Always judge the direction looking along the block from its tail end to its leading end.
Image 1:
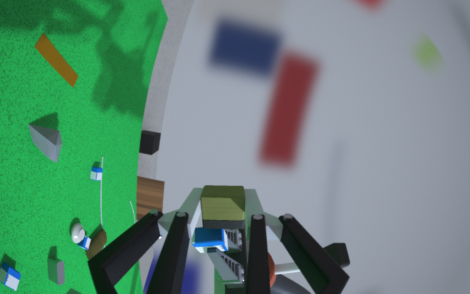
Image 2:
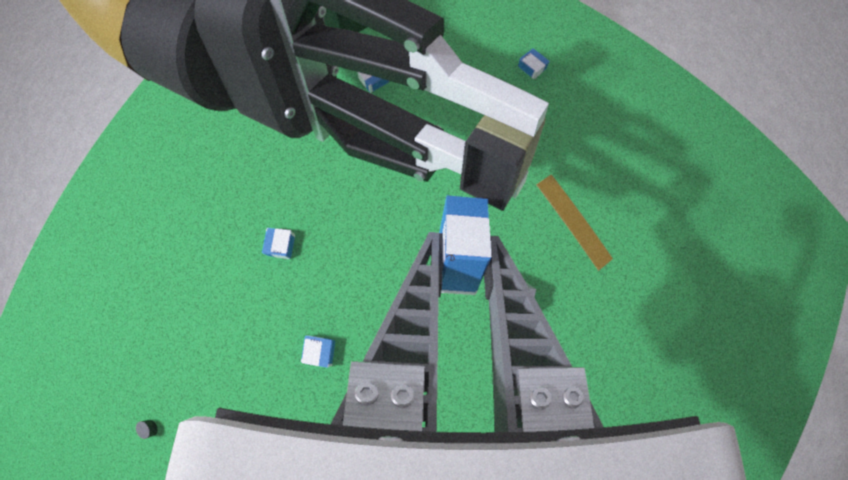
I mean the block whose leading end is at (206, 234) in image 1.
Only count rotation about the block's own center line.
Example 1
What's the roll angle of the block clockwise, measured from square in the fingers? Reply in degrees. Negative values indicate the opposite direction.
2.6
